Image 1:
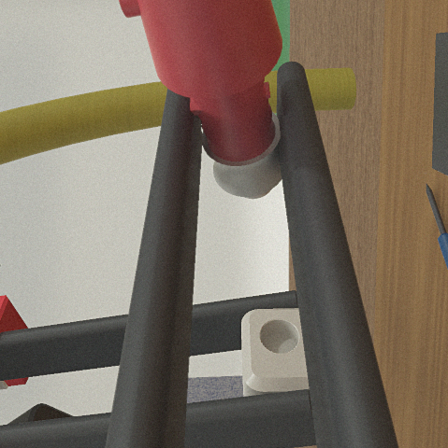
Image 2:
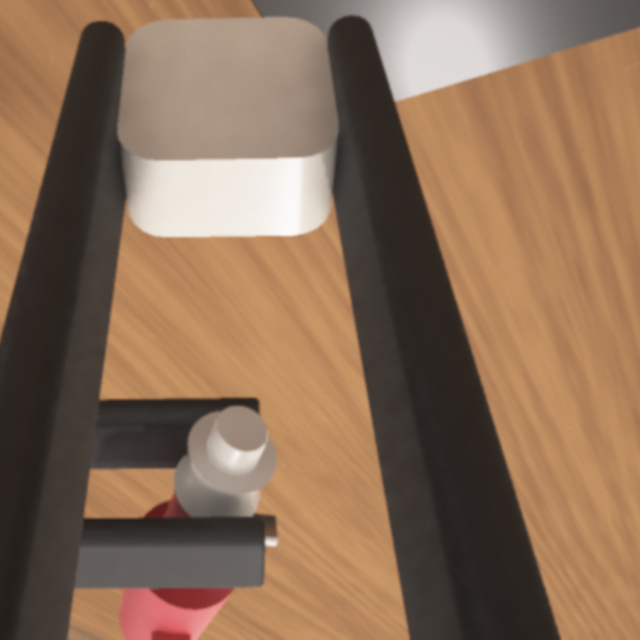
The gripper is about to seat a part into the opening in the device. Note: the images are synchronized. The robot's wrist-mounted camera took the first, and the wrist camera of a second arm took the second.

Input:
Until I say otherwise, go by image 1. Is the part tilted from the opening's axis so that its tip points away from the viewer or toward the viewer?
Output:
Away
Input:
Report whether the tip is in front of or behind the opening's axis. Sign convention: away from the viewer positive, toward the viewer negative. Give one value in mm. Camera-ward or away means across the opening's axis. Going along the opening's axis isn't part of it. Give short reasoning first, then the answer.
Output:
Image 1: tip at (254, 181), opening at (279, 335)
Image 2: tip at (242, 428), opening at (243, 183)
Let g be the gap along the axis, d the offset away from image 1's camera, and s the offset to the right in image 1
s ≈ -6.1 mm
In image 1 it looks 31.6 mm out along the axis: 0.58 g + 0.81 d + 0.03 s = 31.6
In image 2 it looks -0.3 mm across the axis (right is positive): 1.0 d - 0.09 s = -0.3
Solving: g = 56.0 mm, d = -0.8 mm
Answer: -0.8
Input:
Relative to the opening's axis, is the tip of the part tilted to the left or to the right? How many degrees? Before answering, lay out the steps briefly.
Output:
Tip at (254, 181)
30 mm back along its center line: (228, 90)
If it were straight, that would be at (252, 61)
The difference has a component of 22.0 px to the left
At about 5.35 px/mm, that's 22.0 / 5.35 = 4.1 mm
Its back end leans asin(4.1 / 30) = 8° that way, so its tip points to the right
Answer: Right, 8°
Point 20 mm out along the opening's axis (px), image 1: (280, 287)
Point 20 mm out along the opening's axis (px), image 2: (243, 273)
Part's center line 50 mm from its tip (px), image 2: (176, 577)
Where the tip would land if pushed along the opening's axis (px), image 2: (241, 220)
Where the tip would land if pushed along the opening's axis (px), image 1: (257, 337)
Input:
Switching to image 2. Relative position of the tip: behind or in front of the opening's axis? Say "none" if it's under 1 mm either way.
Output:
In front
